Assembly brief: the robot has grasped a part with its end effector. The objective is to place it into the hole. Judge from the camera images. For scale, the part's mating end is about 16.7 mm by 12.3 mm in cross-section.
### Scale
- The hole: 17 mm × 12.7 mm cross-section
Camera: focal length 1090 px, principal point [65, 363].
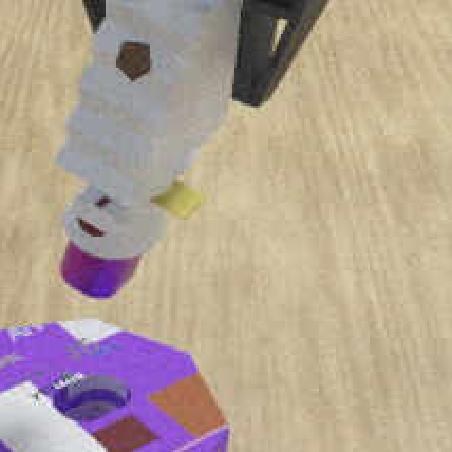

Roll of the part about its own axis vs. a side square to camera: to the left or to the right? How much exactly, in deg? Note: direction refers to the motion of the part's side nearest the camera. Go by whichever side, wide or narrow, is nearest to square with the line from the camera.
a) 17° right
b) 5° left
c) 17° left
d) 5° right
c
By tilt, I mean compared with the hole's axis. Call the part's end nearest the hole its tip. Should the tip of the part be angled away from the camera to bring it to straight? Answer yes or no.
no
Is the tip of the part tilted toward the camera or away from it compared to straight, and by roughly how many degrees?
Away from the camera, 5°
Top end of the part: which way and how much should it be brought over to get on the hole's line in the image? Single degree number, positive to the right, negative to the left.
-14°
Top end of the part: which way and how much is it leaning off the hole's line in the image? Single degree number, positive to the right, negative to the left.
14°
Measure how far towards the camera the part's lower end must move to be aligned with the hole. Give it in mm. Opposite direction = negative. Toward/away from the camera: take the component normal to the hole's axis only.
-0.1
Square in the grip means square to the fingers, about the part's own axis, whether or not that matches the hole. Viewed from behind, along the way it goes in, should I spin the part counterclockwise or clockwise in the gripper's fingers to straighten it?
clockwise
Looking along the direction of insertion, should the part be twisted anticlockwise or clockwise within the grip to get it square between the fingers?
clockwise
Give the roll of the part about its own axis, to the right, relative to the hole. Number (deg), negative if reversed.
24
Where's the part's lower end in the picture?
[96, 272]
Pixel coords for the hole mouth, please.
[91, 397]
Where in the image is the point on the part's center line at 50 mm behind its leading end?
[182, 42]
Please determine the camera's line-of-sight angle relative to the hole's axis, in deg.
50°
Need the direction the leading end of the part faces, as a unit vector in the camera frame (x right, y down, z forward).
[-0.26, 0.69, 0.67]
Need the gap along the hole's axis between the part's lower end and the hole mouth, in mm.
31.5 mm
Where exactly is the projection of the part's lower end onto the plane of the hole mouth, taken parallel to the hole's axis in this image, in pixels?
[91, 397]
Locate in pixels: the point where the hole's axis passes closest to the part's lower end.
[96, 271]
